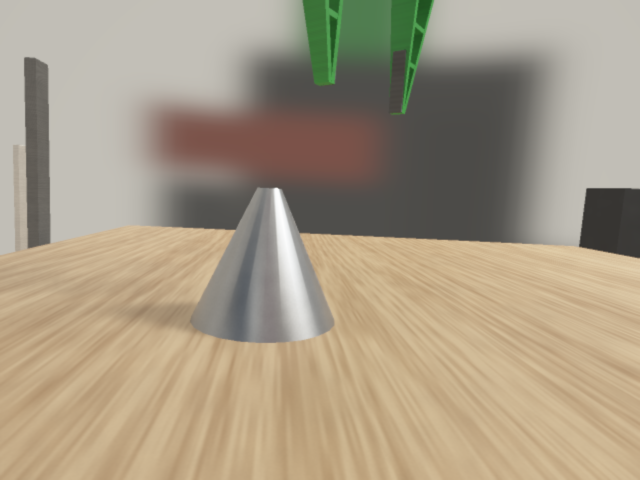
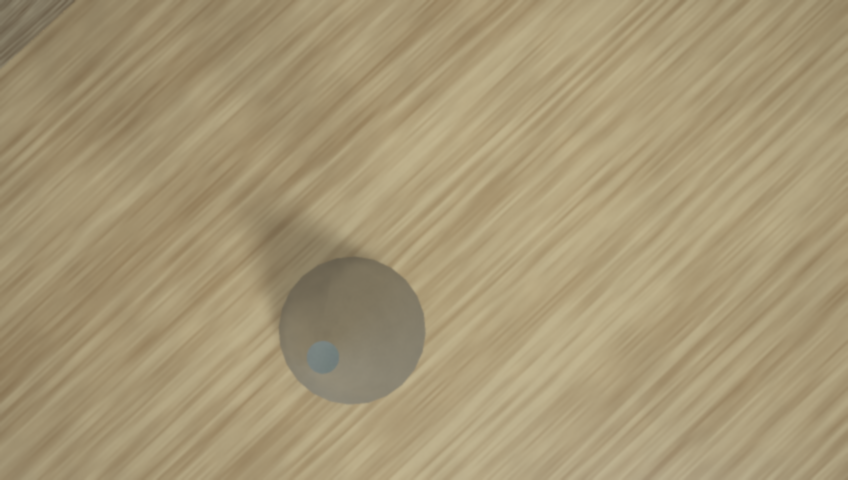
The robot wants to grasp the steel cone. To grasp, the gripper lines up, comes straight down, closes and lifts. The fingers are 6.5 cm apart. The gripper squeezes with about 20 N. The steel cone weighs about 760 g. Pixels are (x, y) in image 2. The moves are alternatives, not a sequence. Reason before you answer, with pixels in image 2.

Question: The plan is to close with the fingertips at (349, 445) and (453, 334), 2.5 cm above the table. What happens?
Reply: Way in: clear.
Between the pads: nothing. They close 0.6 cm to the side of it.
Answer: The fingers miss it, and close on air.

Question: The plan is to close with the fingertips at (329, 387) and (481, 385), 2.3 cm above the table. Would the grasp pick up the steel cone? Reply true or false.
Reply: Way in: a finger hits the steel cone at (323, 386).
Answer: false
